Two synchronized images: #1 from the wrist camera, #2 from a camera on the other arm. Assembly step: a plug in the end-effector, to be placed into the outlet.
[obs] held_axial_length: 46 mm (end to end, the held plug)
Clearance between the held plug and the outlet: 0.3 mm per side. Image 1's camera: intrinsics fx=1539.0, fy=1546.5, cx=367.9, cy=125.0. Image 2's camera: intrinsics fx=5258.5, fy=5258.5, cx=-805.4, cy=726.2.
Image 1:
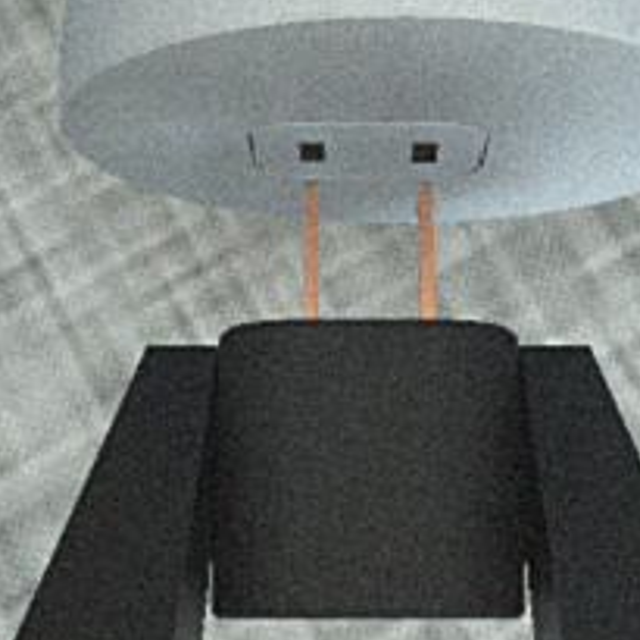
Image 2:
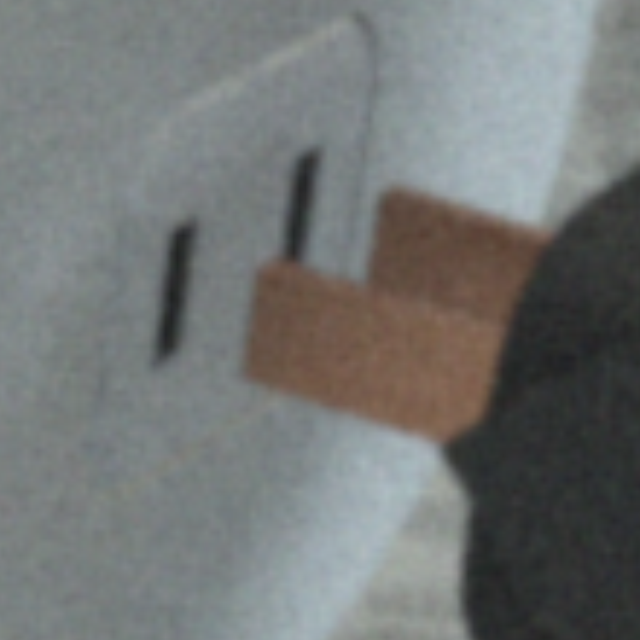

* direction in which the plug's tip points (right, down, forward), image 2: [-0.77, -0.33, 0.54]

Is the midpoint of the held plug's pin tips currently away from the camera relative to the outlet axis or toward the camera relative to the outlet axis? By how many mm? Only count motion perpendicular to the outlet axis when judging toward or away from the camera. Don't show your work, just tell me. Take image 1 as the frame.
0.0 mm
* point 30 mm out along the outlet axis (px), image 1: (367, 421)
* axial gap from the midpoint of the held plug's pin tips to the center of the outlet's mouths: 4.4 mm
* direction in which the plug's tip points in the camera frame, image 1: [0.00, -0.95, 0.31]
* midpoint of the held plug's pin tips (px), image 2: (314, 278)
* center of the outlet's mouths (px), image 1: (368, 152)
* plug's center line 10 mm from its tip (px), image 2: (492, 334)

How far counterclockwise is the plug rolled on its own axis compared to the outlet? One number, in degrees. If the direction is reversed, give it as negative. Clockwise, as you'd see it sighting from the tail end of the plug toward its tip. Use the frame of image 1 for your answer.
0
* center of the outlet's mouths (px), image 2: (238, 254)
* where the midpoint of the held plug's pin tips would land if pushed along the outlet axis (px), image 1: (368, 152)

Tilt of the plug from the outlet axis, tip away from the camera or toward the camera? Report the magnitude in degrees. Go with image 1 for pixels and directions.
0 degrees
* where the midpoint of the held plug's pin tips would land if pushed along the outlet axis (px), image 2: (238, 254)
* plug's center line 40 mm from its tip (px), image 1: (368, 561)
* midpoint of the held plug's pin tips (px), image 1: (368, 190)
